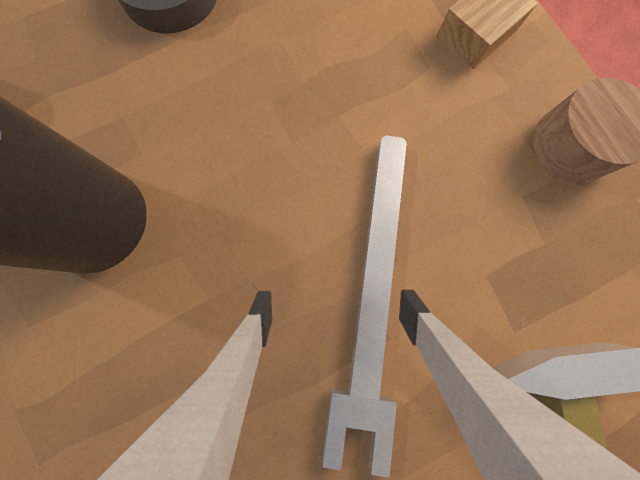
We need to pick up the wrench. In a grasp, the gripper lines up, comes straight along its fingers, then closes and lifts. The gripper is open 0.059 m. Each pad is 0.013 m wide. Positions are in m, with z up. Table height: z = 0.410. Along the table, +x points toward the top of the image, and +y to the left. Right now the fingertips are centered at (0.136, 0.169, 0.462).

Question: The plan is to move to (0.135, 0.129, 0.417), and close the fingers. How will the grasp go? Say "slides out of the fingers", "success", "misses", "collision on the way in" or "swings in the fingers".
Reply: success
